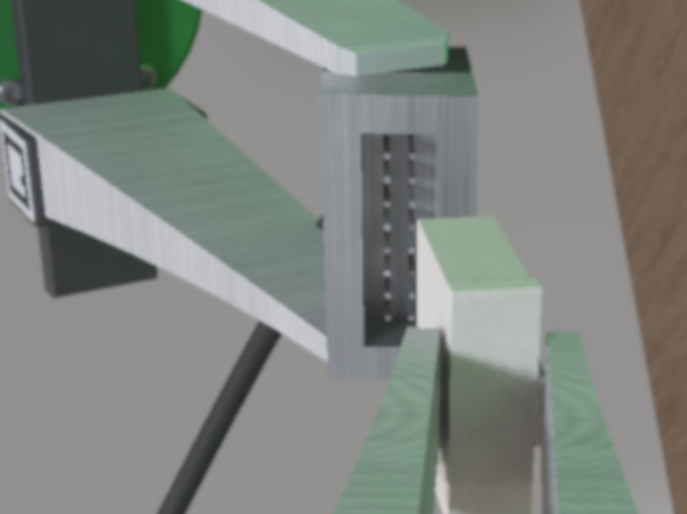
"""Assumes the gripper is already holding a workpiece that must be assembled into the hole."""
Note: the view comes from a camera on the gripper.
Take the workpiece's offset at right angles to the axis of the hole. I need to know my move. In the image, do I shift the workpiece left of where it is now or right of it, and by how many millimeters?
Left of it, 5.3 mm

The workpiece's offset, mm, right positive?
5.3 mm

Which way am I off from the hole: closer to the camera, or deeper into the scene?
Deeper into the scene.

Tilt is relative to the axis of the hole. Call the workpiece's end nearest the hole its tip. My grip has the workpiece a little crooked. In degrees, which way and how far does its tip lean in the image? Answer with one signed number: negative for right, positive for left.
7°

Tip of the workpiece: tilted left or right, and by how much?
Left by 7°
